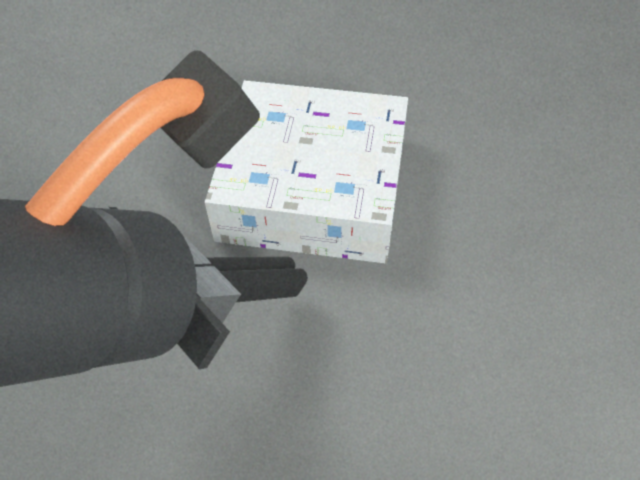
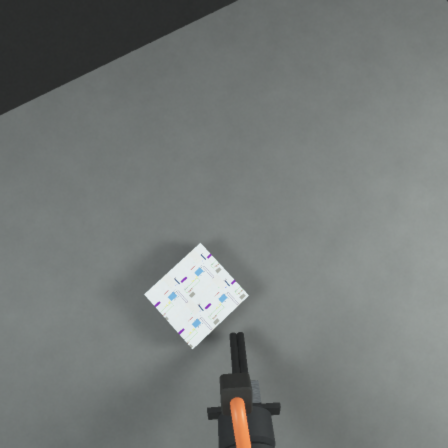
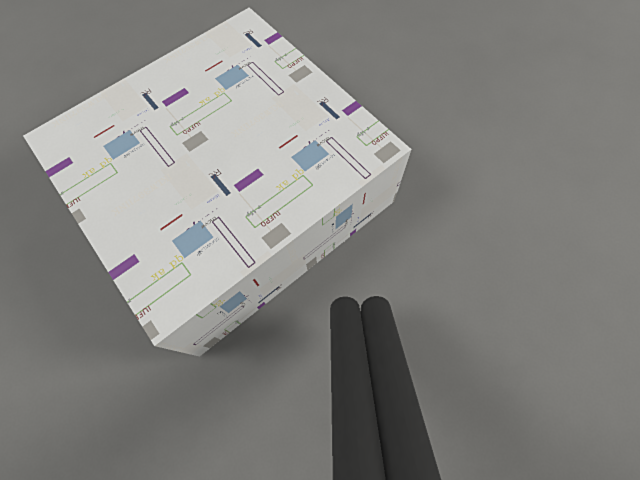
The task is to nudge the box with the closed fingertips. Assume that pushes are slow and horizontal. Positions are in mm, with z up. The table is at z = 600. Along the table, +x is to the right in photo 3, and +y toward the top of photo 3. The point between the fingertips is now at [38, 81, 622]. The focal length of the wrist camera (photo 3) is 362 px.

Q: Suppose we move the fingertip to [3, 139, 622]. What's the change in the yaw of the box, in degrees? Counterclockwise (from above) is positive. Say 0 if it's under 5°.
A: 8

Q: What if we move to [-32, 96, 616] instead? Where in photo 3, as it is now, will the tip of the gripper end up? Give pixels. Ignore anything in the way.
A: [174, 282]

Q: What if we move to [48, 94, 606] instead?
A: [379, 290]

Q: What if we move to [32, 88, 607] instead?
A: [340, 305]

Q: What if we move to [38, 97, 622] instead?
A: [357, 271]

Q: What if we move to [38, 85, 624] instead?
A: [358, 302]
